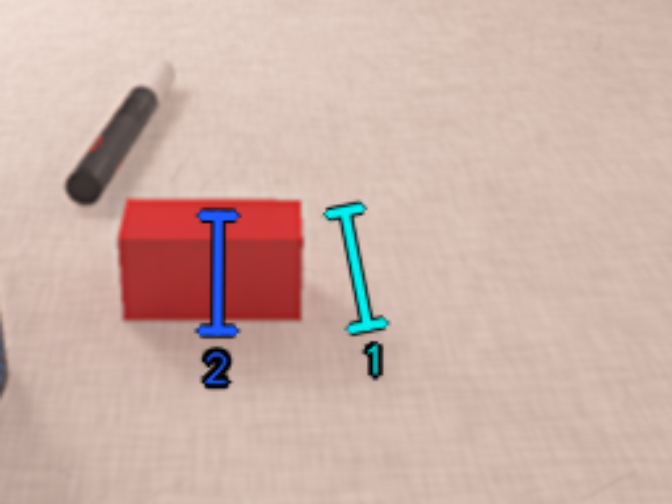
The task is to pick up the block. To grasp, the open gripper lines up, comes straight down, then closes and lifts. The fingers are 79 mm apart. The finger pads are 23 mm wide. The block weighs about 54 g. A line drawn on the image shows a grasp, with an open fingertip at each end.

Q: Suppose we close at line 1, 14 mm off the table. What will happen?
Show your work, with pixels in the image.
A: Open fingertips: (344, 211) and (367, 325)
Way in: clear.
Between the pads: nothing. They close 7 mm to the side of it.
Answer: The fingers miss it, and close on air.
